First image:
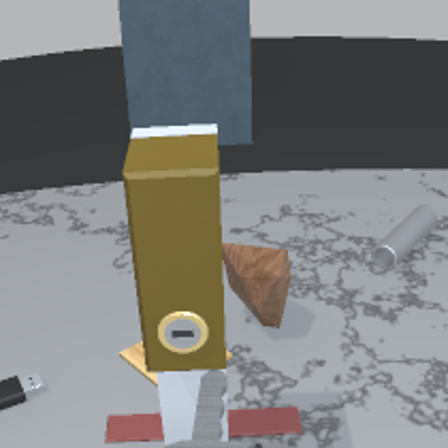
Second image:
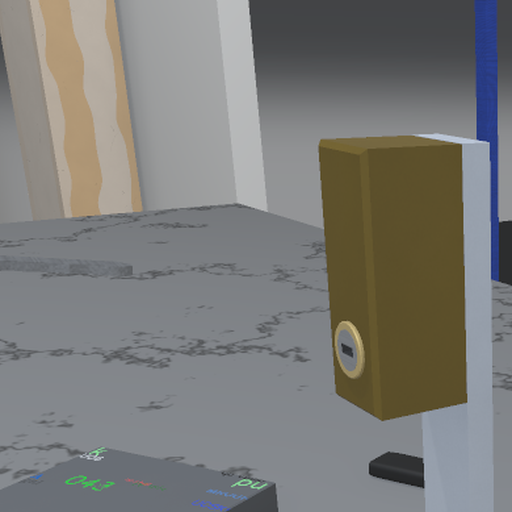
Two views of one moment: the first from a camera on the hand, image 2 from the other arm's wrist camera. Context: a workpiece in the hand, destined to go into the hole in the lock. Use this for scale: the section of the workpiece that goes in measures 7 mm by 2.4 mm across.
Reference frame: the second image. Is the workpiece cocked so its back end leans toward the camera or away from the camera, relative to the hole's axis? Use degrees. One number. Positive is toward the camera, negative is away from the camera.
-2

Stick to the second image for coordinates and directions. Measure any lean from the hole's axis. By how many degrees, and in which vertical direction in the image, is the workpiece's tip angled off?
9° down

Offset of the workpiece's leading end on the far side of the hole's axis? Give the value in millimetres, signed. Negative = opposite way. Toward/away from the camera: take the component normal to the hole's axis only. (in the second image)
-20.3

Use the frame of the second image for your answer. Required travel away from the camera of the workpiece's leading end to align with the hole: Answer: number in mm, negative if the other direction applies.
20.3

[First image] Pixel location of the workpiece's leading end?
[216, 373]

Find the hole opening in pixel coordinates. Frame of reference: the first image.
[182, 333]

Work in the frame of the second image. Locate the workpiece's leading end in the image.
[131, 269]

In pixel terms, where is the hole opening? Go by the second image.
[347, 350]

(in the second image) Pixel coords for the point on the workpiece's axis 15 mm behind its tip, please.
[66, 266]

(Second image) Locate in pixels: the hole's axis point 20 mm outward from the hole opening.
[286, 360]

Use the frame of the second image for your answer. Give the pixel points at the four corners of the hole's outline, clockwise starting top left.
[341, 342], [352, 348], [353, 358], [342, 352]

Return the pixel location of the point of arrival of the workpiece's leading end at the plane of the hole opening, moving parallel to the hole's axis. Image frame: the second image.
[358, 245]

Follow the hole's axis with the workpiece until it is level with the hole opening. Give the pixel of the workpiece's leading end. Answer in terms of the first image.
[212, 247]
